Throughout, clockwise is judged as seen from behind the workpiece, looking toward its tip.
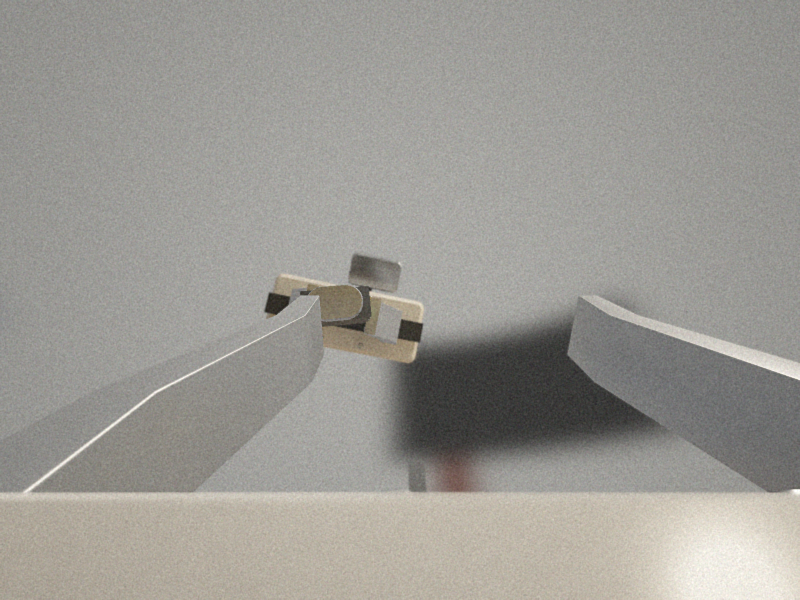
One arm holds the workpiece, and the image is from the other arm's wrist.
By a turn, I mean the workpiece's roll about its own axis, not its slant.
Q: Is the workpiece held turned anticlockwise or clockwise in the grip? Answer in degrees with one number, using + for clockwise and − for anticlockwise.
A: 17
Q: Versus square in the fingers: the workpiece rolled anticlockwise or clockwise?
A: Clockwise
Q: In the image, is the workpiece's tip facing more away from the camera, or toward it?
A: Toward
